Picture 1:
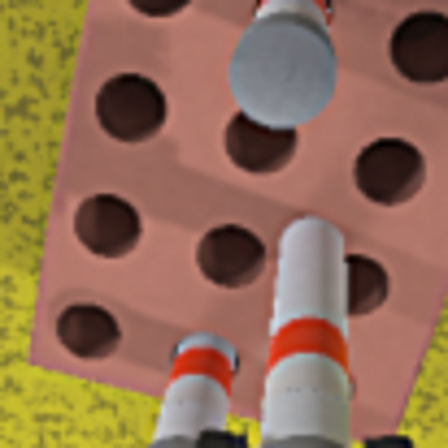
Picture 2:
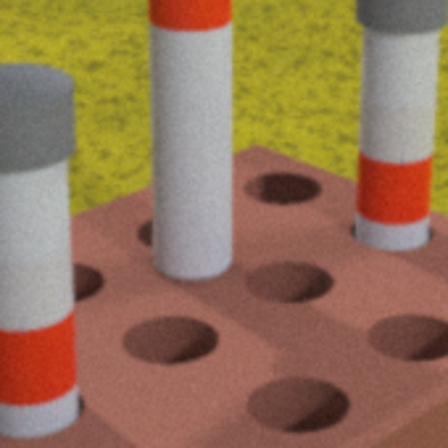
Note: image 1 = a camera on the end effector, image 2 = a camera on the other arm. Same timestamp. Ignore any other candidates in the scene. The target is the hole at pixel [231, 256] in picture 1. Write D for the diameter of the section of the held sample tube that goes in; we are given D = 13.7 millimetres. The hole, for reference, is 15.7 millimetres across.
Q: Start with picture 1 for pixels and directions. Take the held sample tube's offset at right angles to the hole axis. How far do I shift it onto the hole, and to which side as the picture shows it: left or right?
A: 17.3 mm to the left
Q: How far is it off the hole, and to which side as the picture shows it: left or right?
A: 17.3 mm to the right
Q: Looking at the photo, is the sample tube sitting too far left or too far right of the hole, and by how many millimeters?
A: Too far right, 17.3 mm
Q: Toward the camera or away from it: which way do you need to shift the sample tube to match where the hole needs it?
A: Away
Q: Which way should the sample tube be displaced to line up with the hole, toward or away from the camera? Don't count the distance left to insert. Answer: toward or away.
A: away
